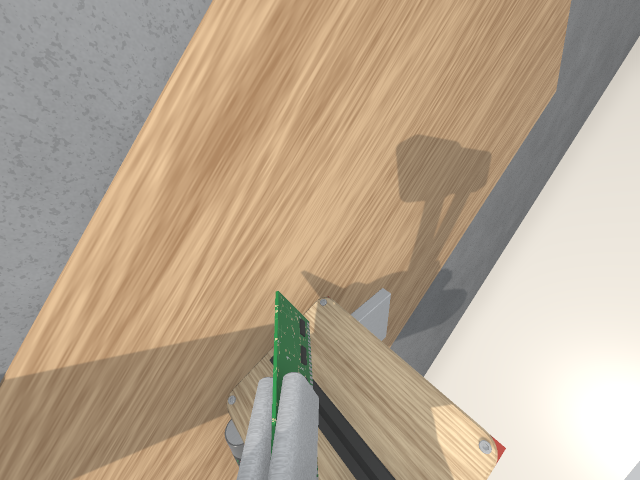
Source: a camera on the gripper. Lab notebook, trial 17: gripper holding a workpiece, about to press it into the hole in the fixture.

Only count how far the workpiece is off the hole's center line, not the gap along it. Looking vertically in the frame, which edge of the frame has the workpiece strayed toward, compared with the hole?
The top edge
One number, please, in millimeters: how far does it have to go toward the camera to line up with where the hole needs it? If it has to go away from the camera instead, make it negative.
+9 mm
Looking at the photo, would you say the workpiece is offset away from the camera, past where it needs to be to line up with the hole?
Yes
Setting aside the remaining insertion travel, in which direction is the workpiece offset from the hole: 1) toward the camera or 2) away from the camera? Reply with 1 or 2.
2
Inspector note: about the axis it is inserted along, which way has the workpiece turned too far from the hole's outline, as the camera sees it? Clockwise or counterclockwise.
clockwise
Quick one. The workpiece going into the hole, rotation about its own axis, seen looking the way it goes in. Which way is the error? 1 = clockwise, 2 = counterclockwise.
1
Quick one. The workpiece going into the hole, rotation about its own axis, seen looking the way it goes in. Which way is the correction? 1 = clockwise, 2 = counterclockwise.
2
